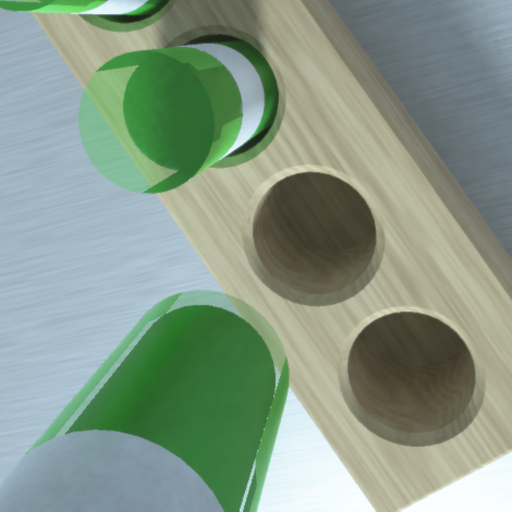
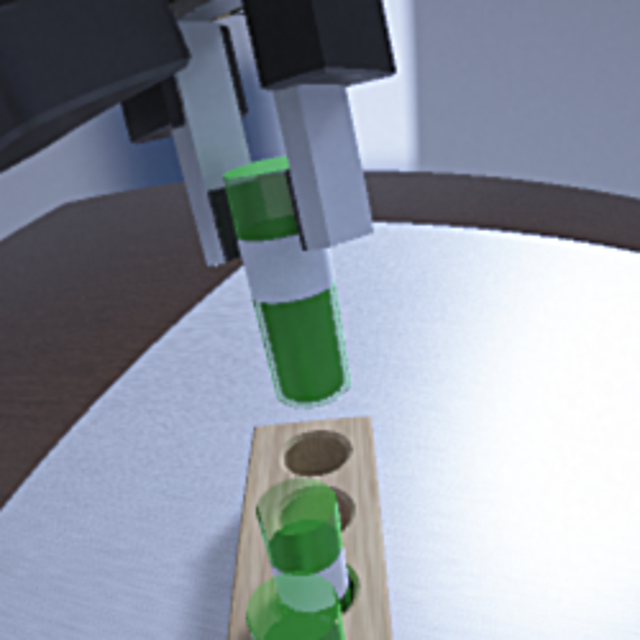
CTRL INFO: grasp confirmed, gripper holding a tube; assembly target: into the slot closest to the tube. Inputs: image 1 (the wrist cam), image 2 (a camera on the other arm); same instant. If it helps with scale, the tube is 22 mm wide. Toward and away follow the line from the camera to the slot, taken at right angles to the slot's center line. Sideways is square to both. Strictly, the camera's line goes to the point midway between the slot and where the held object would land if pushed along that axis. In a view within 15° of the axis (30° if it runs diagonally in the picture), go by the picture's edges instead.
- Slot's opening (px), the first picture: [312, 236]
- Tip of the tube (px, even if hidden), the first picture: [207, 368]
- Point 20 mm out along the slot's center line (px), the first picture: [294, 270]
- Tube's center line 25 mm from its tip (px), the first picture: [143, 491]
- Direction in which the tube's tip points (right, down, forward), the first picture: [0.13, -0.07, 0.99]
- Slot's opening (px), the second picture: [314, 513]
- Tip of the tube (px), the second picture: [313, 389]
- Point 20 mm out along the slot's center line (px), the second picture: [306, 469]
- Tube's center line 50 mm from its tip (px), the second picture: [281, 227]
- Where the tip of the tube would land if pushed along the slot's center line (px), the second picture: [331, 514]
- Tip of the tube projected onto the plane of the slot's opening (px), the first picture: [284, 245]
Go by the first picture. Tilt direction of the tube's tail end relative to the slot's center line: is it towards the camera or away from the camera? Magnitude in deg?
Towards, 2°
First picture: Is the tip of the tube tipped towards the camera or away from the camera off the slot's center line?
Away
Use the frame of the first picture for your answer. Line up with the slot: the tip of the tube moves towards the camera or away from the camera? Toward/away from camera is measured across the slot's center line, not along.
Towards
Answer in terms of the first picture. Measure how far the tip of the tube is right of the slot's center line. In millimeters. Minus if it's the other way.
-4.0
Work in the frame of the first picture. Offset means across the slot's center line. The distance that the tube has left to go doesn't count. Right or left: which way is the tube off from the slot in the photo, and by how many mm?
Left, 4.0 mm
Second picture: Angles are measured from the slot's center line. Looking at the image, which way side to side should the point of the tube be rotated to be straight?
Left
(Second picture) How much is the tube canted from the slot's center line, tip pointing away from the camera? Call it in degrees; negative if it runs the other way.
-1
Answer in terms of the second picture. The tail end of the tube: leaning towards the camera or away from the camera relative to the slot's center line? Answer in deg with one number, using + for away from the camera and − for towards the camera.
1
